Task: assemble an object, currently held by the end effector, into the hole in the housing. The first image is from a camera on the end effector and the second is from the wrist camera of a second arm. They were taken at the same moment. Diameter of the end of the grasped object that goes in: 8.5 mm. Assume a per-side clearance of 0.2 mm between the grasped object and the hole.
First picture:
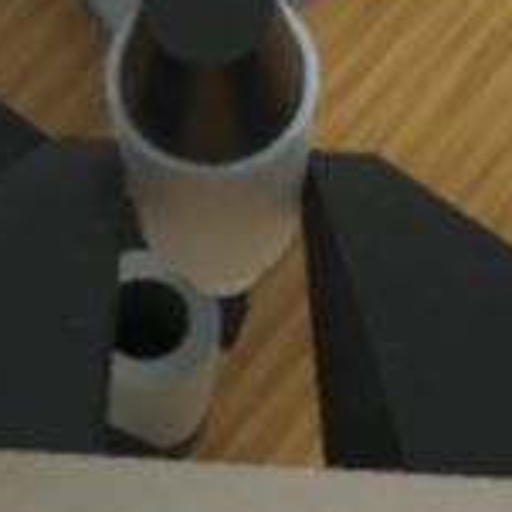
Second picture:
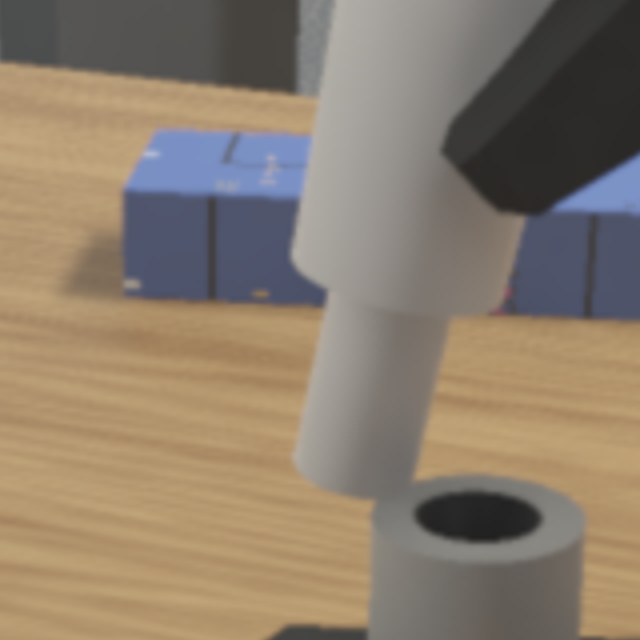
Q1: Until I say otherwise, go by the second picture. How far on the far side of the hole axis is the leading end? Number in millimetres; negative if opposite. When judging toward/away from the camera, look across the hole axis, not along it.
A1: 4.7
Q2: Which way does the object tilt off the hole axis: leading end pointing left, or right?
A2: left
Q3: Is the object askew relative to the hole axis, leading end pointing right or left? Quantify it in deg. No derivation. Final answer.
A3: left, 11°
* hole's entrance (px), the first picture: [144, 318]
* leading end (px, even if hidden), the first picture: [220, 254]
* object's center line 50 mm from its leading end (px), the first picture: [211, 59]
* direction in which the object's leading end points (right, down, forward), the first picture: [0.05, 0.39, 0.92]
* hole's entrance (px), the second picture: [478, 516]
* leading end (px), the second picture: [353, 473]
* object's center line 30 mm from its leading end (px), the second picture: [446, 55]
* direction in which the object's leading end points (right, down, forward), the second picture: [-0.21, 0.90, 0.39]
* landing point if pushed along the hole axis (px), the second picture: [353, 486]
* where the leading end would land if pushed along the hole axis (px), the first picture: [220, 259]
